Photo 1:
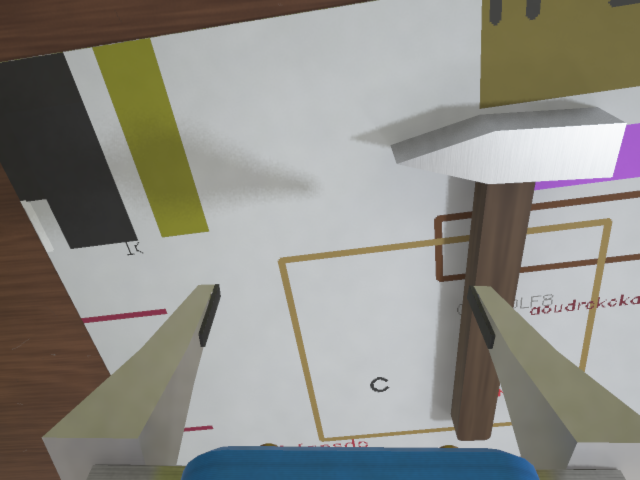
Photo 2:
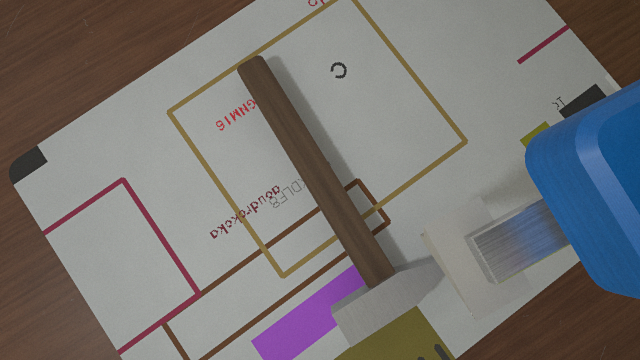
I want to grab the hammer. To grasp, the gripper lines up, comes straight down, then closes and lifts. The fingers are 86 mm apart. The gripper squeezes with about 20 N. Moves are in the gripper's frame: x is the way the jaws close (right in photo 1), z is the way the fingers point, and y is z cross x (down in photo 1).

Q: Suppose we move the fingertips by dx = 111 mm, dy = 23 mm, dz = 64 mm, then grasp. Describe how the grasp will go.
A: A finger hits the hammer on the way in.

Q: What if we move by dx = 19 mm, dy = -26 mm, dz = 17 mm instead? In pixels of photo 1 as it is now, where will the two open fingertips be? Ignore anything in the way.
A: (274, 201) and (519, 202)

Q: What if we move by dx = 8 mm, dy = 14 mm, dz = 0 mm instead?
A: (246, 321) and (484, 322)

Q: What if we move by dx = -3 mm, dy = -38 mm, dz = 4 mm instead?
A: (198, 186) and (472, 187)

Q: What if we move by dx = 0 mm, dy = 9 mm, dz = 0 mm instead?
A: (223, 311) and (463, 312)
